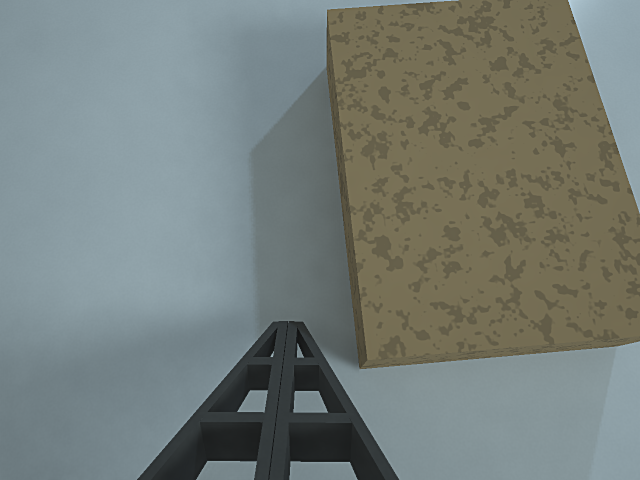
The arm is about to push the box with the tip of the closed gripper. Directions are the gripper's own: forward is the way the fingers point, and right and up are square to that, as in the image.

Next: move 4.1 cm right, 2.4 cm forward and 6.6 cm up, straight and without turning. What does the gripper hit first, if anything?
The box

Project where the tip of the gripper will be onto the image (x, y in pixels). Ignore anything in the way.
(440, 77)
